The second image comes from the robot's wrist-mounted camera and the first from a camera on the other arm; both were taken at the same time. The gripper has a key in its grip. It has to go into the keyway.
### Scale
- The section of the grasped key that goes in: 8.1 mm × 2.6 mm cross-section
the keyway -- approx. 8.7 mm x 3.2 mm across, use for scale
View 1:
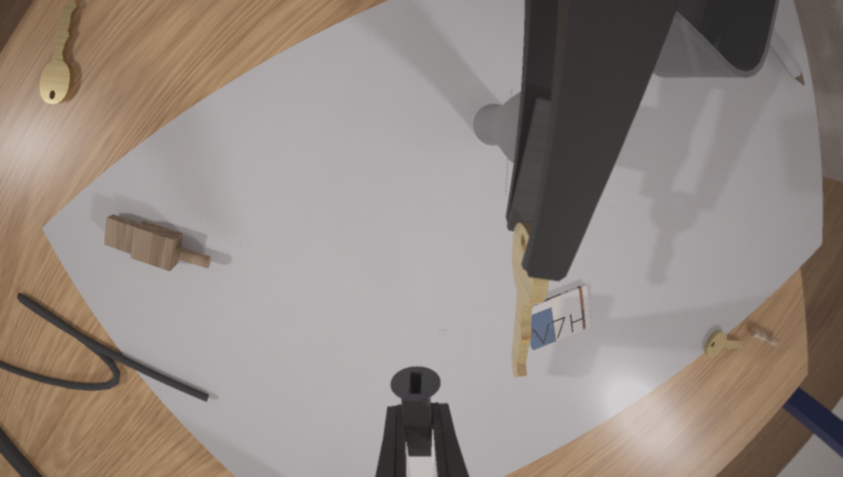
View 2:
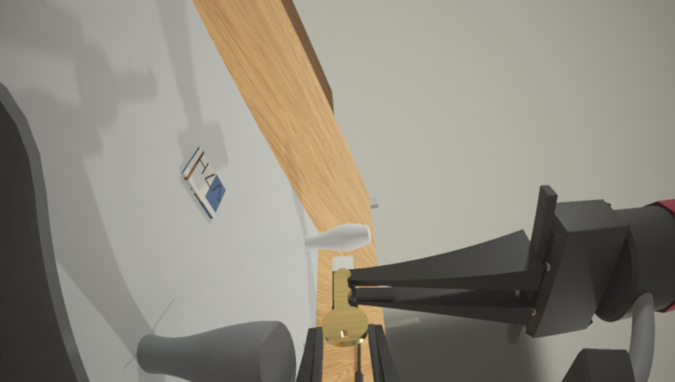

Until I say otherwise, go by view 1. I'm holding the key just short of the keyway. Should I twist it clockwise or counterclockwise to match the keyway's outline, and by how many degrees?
Clockwise, 5 degrees.
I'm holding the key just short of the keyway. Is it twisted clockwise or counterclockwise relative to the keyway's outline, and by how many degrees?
Counterclockwise, 5 degrees.
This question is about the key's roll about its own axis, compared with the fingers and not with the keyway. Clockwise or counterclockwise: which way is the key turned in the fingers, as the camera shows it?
counterclockwise
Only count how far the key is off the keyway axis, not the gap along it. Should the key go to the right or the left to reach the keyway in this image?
The left
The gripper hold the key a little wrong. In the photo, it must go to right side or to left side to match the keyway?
Left side
